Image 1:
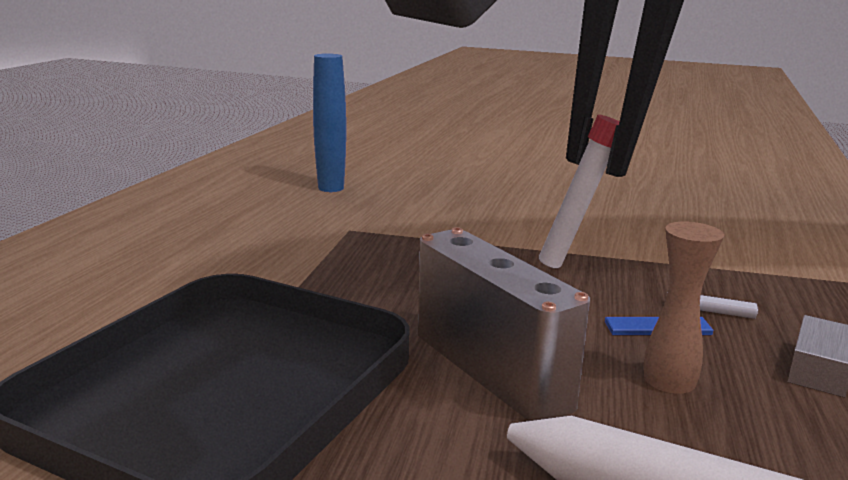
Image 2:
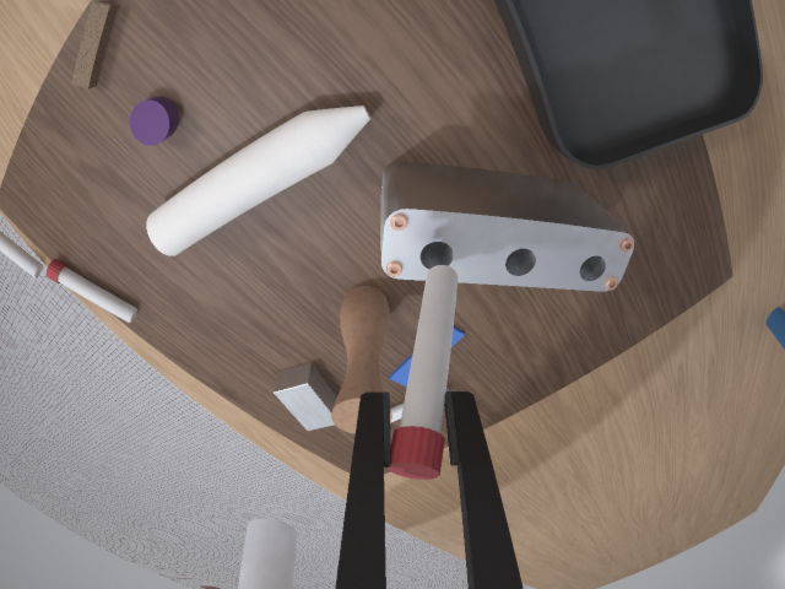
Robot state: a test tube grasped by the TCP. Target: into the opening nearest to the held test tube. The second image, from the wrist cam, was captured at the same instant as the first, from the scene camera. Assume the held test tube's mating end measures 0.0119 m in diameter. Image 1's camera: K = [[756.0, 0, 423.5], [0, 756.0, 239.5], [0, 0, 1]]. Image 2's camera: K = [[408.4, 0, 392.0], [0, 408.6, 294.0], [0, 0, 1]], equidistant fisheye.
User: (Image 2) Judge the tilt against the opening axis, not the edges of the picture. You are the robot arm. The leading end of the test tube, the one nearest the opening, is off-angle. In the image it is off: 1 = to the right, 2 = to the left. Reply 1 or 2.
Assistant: 1
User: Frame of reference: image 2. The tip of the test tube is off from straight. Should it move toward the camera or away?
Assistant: away
